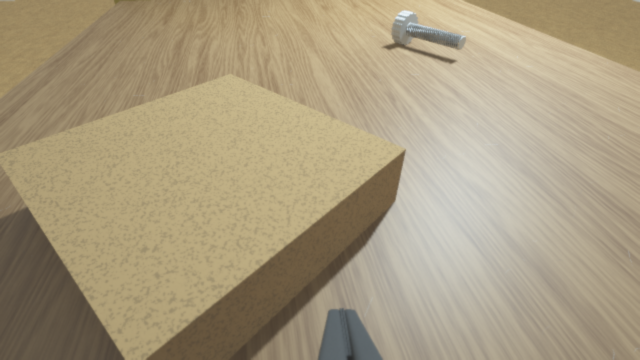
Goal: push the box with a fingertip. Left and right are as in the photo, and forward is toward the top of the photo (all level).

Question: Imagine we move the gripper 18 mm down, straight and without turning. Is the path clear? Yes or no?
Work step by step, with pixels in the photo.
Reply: Path of the gripper's tip: (341, 315) to (339, 335)
Height above the table: 36 mm to 18 mm
Nothing is in the way.
Answer: Yes
